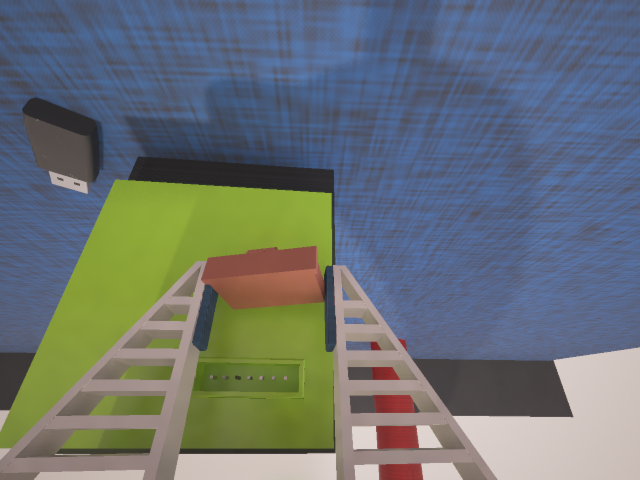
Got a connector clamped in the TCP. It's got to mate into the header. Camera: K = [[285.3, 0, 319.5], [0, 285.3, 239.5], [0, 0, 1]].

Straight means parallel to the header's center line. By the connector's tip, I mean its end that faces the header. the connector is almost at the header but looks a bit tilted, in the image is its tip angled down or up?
its tip is angled down.

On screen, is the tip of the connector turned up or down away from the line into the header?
down

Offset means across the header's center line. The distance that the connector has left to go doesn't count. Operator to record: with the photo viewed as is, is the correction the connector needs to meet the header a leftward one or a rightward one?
Leftward

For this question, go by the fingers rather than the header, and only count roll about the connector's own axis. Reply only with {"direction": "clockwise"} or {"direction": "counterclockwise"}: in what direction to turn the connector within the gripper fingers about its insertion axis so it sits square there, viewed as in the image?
{"direction": "counterclockwise"}

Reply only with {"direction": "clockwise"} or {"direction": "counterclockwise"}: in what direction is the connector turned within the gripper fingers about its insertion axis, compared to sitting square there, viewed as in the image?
{"direction": "clockwise"}

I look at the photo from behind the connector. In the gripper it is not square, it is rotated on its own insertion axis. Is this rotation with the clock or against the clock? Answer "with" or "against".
with

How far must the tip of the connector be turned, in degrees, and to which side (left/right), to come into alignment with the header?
15 degrees, left

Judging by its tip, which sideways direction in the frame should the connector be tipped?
Left

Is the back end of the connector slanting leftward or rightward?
It slants leftward.

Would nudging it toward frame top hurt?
Yes

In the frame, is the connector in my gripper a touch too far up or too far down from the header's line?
up
